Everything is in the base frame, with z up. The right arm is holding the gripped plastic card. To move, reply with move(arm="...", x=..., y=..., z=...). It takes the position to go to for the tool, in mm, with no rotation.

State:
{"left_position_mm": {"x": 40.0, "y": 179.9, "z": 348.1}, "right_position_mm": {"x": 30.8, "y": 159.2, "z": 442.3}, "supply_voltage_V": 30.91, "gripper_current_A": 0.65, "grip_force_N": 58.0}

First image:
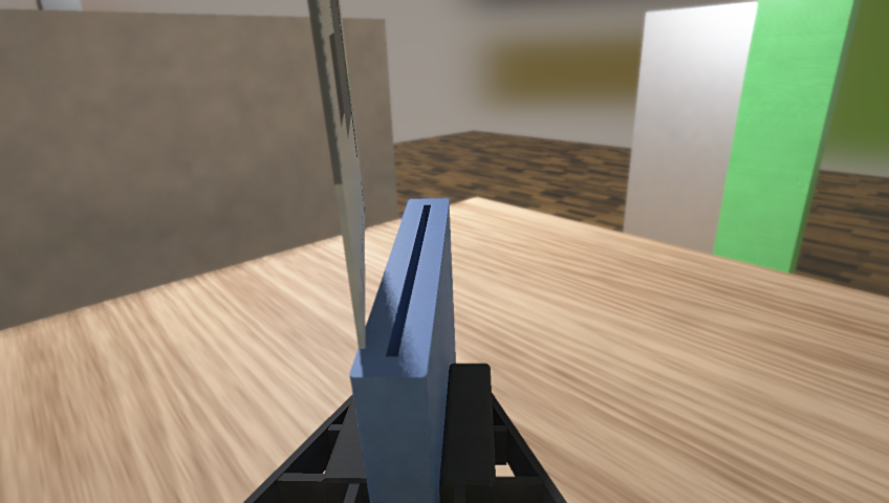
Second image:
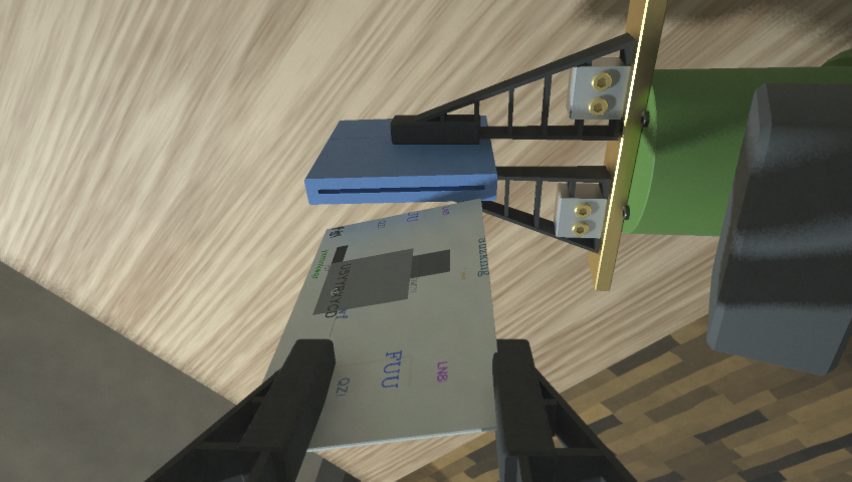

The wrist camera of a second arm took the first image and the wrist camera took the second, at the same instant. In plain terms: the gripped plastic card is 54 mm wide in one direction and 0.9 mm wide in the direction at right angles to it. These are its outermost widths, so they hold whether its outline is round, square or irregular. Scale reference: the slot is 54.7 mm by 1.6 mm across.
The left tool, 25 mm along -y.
move(arm="left", x=40.0, y=154.9, z=348.1)
